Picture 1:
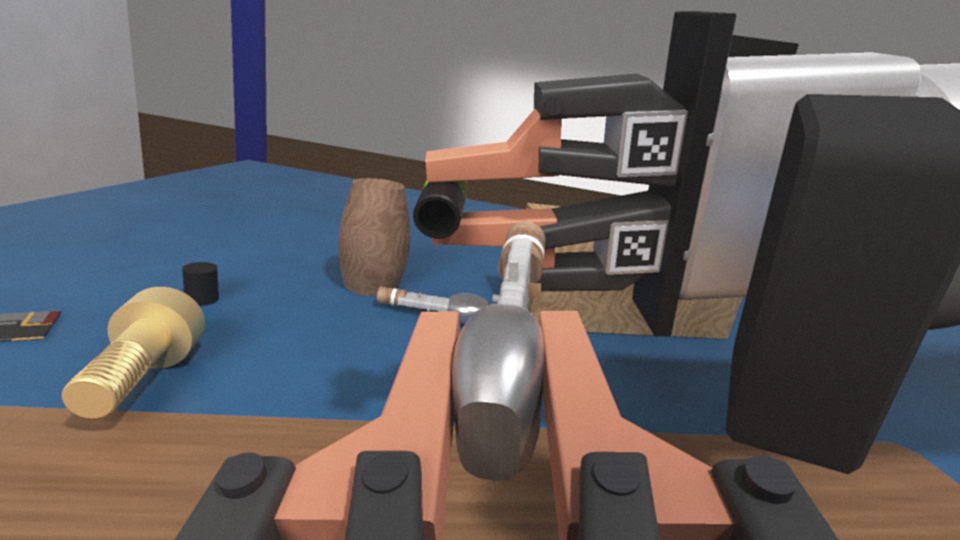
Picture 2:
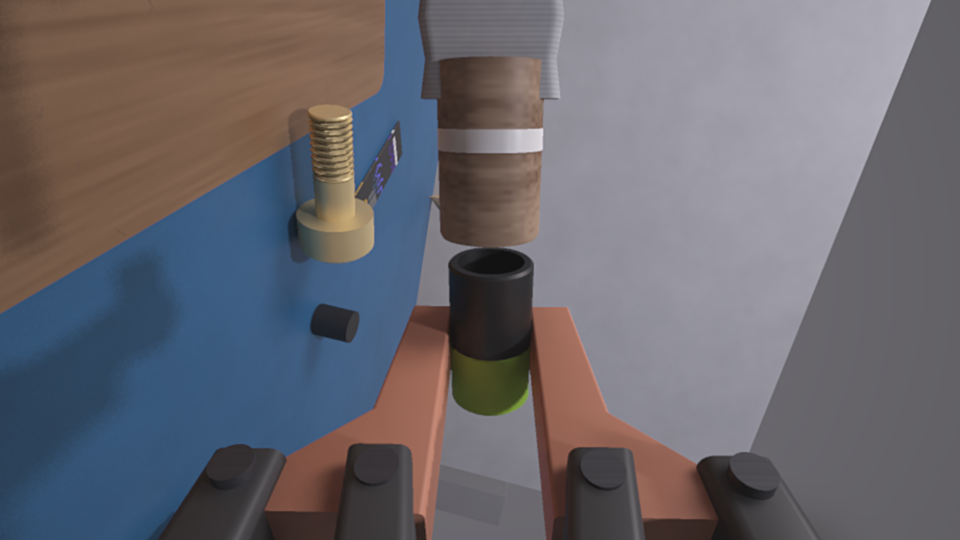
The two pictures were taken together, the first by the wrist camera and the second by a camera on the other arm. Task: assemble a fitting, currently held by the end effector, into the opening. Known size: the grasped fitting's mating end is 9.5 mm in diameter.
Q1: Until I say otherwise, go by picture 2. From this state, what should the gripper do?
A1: Swing the fitting's tail end 6° toward the viewer, pivoting on its tip. Move the fitting 23.5 mm away from the viewer. Then guide it straight in.
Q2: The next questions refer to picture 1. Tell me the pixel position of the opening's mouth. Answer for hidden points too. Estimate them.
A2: (436, 217)
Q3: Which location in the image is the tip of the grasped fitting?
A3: (525, 238)
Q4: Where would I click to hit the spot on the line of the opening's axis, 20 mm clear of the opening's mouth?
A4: (424, 252)
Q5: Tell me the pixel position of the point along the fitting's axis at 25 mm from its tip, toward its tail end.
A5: (516, 292)
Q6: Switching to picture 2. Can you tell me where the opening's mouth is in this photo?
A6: (491, 261)
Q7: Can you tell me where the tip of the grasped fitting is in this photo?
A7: (489, 235)
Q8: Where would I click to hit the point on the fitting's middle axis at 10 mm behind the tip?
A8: (490, 127)
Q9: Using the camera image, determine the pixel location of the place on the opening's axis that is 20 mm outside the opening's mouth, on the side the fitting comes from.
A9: (492, 123)
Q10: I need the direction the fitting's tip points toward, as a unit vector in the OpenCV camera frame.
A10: [0.00, 0.95, 0.30]
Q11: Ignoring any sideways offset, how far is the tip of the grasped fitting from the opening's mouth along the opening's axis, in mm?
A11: 12.3 mm
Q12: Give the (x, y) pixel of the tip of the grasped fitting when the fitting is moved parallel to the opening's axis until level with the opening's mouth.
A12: (488, 344)
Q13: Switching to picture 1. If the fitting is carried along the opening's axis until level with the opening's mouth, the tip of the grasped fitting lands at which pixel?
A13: (524, 218)
